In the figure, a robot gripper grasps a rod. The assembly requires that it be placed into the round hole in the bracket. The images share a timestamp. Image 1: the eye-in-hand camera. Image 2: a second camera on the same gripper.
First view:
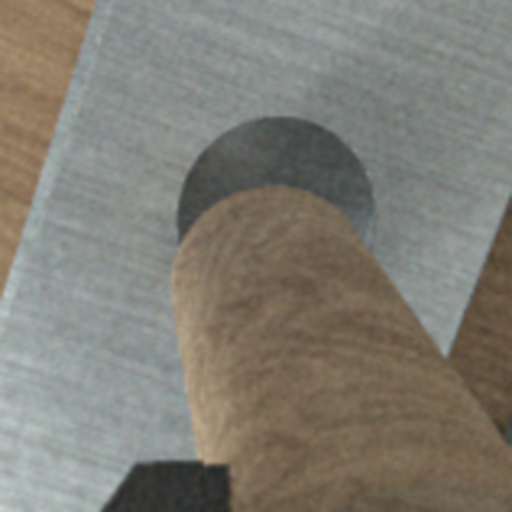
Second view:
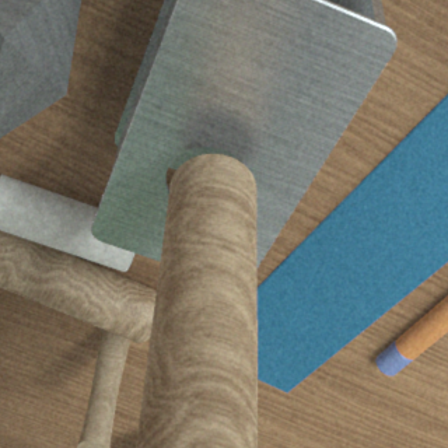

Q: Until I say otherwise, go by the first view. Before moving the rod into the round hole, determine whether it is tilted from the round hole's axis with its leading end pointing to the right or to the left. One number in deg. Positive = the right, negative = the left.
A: +1
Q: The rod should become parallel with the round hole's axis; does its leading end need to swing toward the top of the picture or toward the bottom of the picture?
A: down
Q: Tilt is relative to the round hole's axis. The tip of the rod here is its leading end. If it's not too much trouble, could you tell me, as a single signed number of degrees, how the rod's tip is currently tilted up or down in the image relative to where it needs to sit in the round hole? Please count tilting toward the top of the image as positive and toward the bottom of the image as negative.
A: +2°
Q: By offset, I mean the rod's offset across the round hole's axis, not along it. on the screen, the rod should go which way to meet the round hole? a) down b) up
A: b
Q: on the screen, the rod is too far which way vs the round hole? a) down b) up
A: a
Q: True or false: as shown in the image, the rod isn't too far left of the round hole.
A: False
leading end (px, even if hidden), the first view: (270, 284)
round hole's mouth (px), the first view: (277, 219)
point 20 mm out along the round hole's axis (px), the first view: (299, 245)
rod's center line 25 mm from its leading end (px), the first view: (292, 338)
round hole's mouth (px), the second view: (207, 182)
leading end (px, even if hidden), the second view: (213, 187)
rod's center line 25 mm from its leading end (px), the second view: (209, 247)
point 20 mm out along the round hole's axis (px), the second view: (202, 229)
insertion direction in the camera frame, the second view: [0.10, -0.73, 0.67]
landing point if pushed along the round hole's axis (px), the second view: (215, 165)
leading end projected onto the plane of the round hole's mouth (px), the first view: (260, 270)
